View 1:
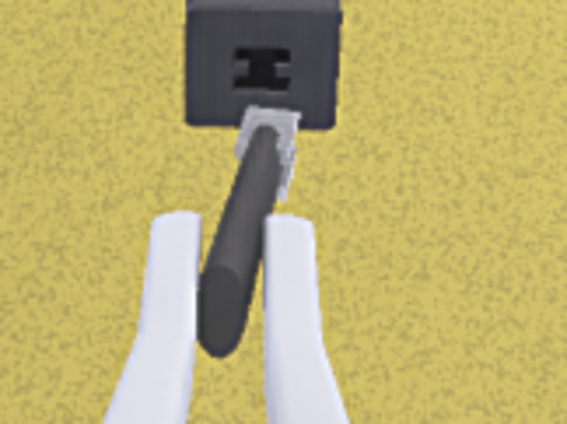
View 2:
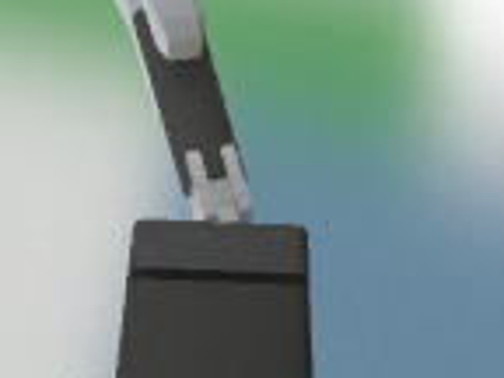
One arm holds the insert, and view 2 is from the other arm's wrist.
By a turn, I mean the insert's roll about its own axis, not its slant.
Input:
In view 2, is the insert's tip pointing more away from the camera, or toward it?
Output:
Toward
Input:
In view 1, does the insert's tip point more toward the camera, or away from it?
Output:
Away
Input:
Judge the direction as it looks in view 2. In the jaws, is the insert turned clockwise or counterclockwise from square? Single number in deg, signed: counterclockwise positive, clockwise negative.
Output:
1
